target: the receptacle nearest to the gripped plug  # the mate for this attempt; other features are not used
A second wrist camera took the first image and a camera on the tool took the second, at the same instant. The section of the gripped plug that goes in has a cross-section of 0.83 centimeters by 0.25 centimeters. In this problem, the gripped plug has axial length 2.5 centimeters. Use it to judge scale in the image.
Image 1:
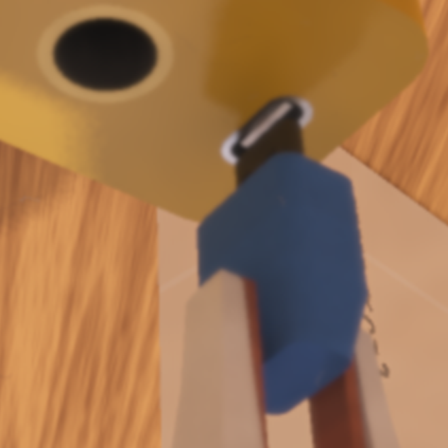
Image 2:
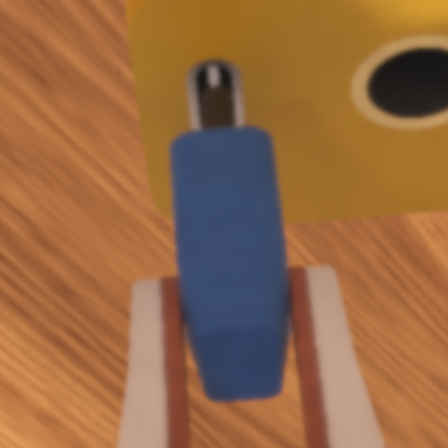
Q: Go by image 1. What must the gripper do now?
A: It's lined up and straight, so slide it straight in.
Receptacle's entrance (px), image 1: [266, 131]
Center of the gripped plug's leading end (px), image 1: [267, 144]
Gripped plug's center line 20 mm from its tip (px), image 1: [284, 328]
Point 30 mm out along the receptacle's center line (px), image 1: [292, 420]
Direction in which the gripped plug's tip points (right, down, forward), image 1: [-0.02, -0.70, 0.71]
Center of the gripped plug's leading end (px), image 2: [218, 116]
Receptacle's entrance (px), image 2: [215, 100]
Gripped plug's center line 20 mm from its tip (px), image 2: [236, 311]
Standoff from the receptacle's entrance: 1.7 mm
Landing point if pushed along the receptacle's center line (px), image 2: [217, 101]
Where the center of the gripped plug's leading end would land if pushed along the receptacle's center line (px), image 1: [266, 130]
